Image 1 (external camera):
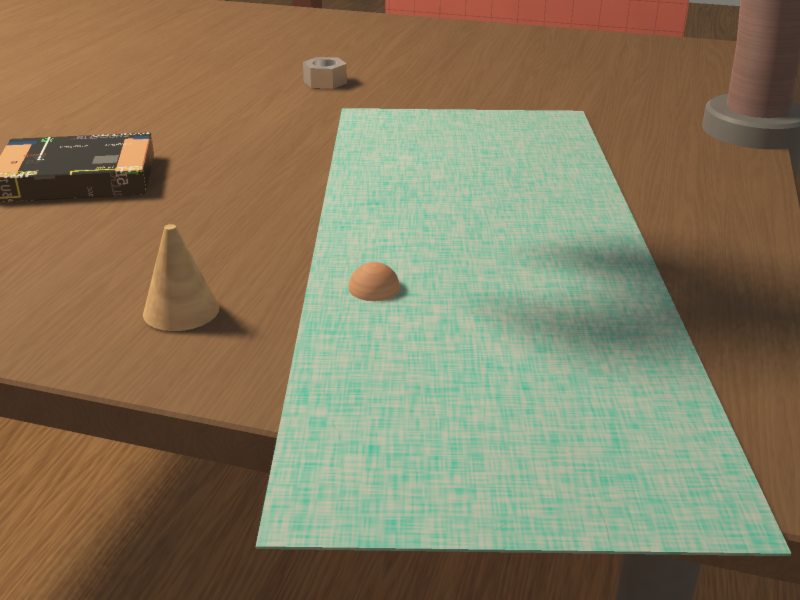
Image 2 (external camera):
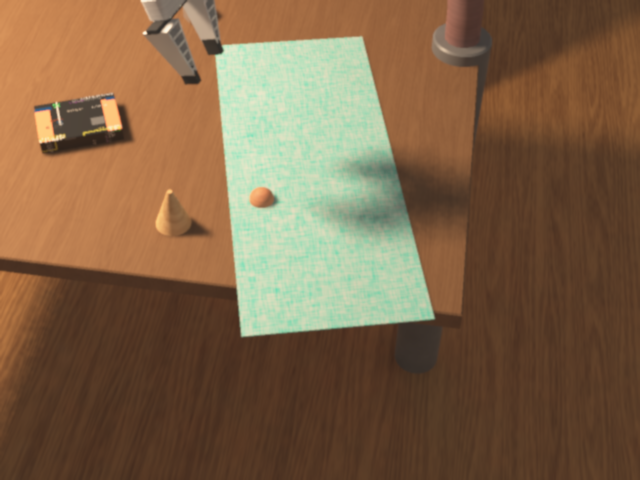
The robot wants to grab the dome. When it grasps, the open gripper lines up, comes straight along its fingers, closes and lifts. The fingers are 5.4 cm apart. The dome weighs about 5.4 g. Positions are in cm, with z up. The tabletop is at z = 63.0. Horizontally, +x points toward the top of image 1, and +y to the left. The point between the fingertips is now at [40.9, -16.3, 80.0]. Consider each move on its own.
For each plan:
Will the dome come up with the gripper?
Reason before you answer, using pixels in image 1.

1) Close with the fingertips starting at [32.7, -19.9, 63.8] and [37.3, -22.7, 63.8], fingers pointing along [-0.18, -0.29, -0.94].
Open fingertips: [335, 290] and [383, 255]
Their height above the table: 0.8 cm
Way in: clear.
The fingers overlap it by 0.5 cm from their tips.
They meet a corner or a slope.
That's too steep for friction to hold.
Answer: No

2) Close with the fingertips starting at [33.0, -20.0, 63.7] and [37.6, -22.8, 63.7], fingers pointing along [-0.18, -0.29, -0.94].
Open fingertips: [336, 289] and [383, 254]
Their height above the table: 0.7 cm
Way in: clear.
The fingers overlap it by 0.6 cm from their tips.
They meet a corner or a slope.
That's too steep for friction to hold.
Answer: No
